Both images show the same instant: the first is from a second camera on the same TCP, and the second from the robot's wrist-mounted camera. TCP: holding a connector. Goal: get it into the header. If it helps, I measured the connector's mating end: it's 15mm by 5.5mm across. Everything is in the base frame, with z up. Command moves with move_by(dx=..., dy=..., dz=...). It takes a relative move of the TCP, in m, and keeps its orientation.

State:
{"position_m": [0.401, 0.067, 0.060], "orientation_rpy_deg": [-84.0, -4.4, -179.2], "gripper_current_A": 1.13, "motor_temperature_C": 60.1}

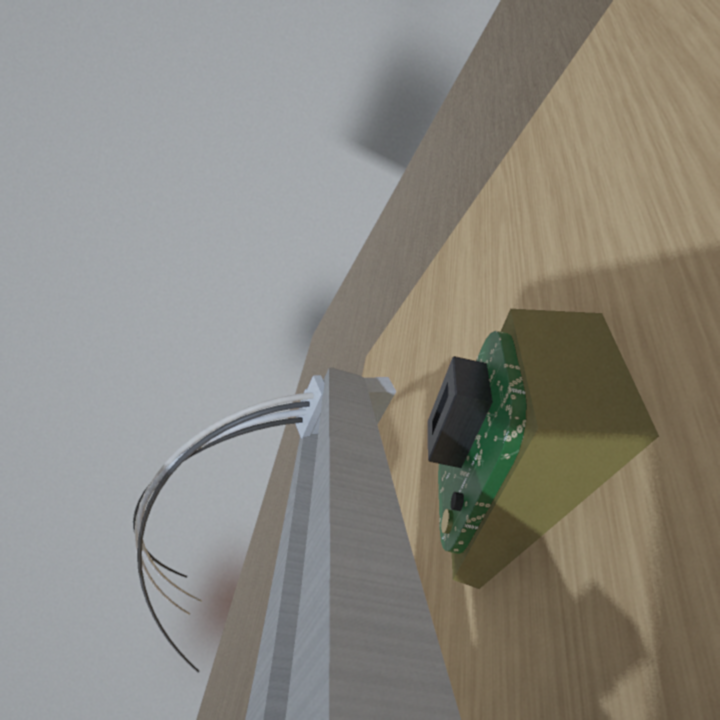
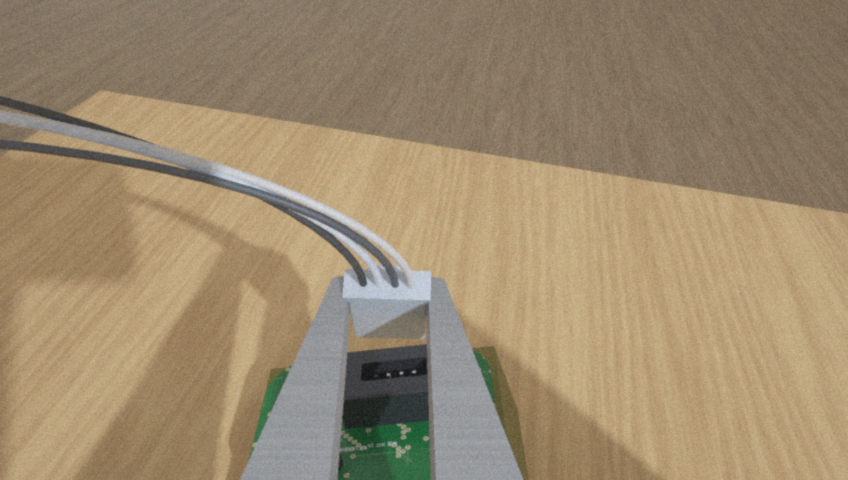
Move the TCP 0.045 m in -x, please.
move_by(dx=-0.045, dy=0.000, dz=0.000)
